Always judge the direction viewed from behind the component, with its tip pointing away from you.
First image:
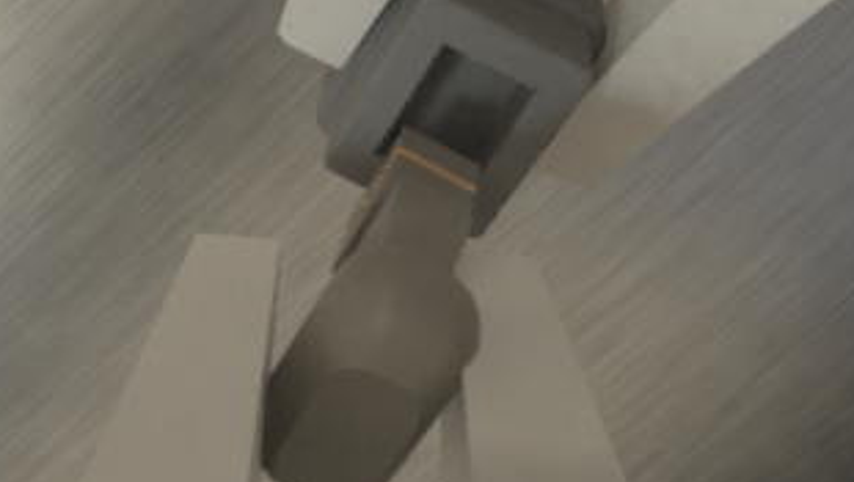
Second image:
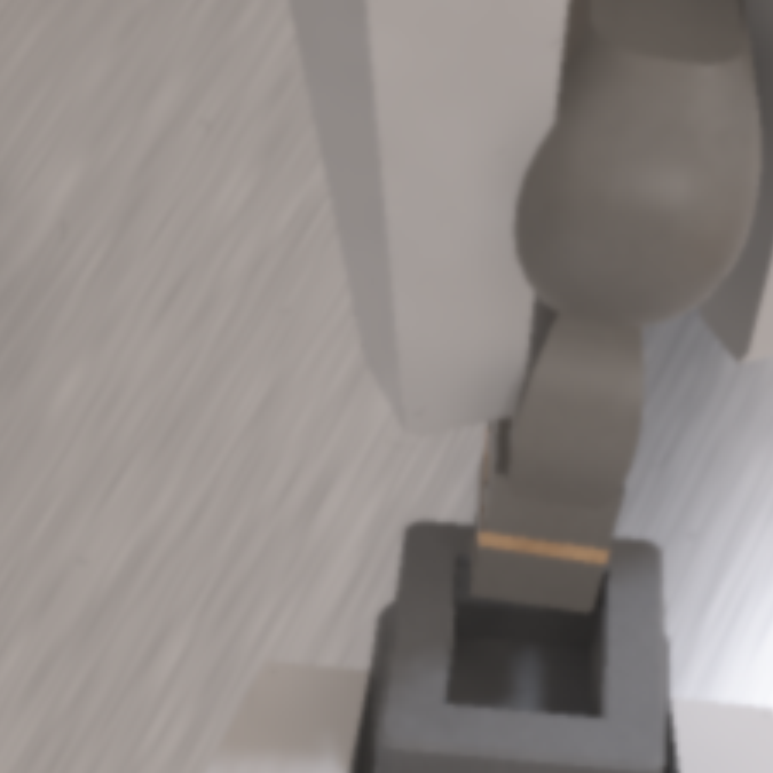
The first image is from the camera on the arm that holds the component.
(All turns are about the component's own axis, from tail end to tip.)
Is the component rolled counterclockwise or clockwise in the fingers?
clockwise
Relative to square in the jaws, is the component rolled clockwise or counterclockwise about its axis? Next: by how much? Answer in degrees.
clockwise, 23 degrees
